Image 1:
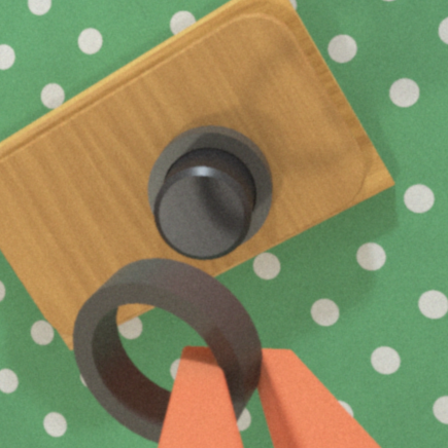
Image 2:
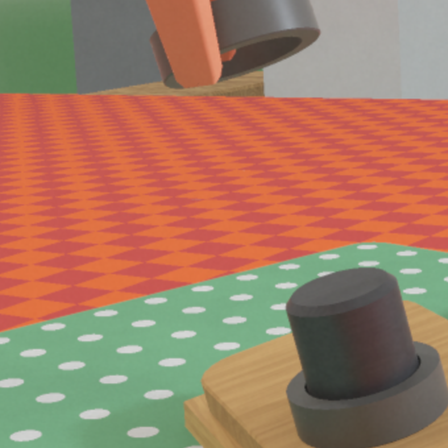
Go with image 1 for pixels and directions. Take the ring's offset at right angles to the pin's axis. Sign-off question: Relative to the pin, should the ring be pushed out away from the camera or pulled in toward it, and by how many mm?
In toward the camera, 6 mm

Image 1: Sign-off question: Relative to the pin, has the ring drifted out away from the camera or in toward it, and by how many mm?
Out away from the camera, 6 mm

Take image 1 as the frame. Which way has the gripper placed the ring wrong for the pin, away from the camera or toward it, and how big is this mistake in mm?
Away from the camera, 6 mm.

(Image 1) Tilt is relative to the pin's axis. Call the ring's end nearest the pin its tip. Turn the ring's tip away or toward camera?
away

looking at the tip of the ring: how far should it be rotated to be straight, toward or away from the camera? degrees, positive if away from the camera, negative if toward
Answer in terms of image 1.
+12.8°

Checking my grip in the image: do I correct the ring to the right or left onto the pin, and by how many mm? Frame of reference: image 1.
Left, 3 mm

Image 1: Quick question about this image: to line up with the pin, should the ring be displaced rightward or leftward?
It should be displaced leftward.

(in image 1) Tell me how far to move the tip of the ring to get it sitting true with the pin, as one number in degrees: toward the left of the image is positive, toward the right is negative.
14.2°

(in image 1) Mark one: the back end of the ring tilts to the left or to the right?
left
